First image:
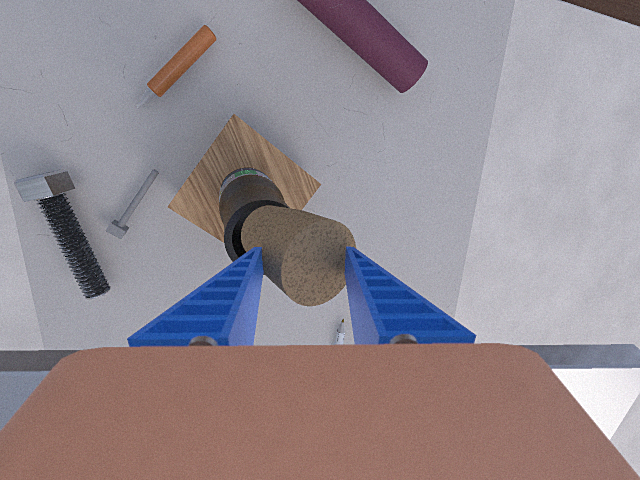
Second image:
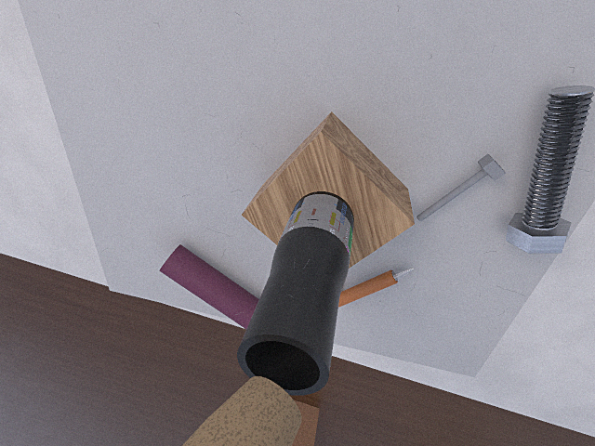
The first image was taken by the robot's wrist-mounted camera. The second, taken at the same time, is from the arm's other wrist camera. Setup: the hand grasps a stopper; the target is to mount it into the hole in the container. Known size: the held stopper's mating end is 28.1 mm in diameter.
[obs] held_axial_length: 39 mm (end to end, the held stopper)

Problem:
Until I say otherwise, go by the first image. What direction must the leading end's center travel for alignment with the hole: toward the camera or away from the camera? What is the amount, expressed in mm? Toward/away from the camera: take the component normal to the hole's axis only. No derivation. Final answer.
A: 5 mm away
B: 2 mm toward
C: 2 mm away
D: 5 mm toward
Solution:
A
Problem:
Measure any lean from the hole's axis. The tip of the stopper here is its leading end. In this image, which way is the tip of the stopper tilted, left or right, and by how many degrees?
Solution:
Left, 18 degrees
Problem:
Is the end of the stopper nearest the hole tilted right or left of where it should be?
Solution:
left
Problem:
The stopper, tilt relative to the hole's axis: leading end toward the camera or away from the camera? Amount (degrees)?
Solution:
toward, 8°
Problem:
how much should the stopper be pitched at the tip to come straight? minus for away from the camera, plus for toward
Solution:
-8°
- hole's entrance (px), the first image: (264, 238)
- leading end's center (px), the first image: (267, 232)
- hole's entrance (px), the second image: (281, 366)
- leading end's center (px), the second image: (273, 402)
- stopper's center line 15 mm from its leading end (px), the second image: (246, 440)
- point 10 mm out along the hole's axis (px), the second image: (274, 392)
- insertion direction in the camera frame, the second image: [0.22, -0.52, 0.82]
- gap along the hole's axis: 10 mm
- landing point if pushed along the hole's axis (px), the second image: (281, 375)
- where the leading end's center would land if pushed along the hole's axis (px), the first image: (264, 226)
